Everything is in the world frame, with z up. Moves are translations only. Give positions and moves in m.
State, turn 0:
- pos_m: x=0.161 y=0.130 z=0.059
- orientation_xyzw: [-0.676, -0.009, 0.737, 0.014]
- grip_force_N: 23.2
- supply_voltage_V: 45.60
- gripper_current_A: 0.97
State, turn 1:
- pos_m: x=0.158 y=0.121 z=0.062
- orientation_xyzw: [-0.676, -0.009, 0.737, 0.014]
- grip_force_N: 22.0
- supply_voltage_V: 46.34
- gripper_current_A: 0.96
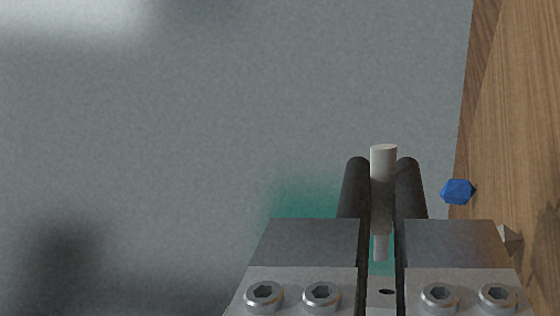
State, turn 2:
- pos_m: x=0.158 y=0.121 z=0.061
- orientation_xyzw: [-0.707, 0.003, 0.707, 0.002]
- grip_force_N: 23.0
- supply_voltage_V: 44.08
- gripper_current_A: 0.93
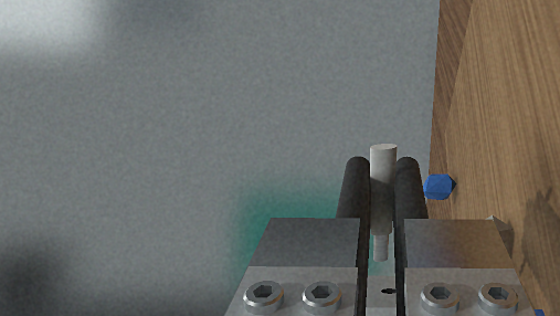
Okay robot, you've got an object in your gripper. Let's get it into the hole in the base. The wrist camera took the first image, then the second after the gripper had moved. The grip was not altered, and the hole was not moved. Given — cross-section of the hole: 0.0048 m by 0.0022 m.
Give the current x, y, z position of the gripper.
x=0.158 y=0.121 z=0.061
